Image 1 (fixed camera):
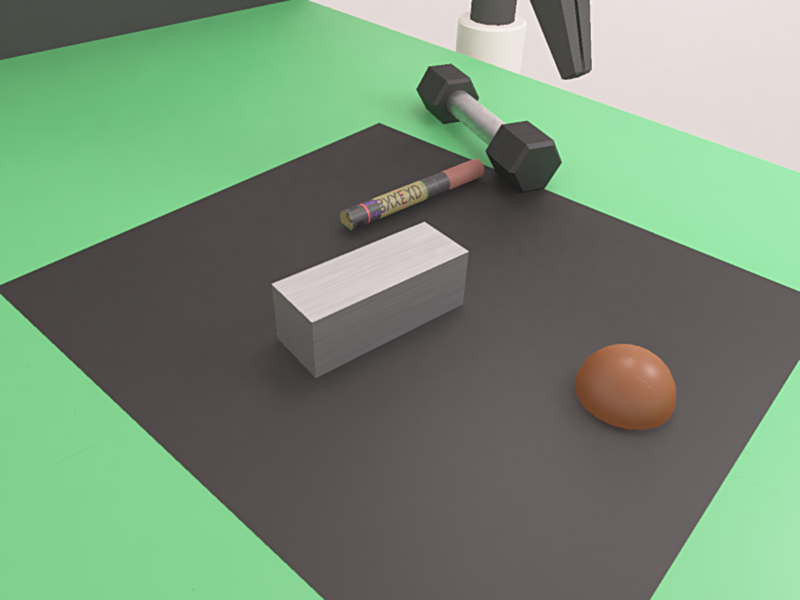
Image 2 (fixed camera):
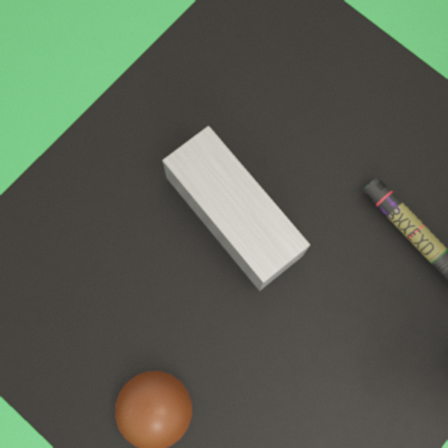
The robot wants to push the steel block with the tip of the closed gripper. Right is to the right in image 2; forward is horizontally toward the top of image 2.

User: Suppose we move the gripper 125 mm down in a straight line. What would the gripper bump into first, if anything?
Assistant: The dumbbell
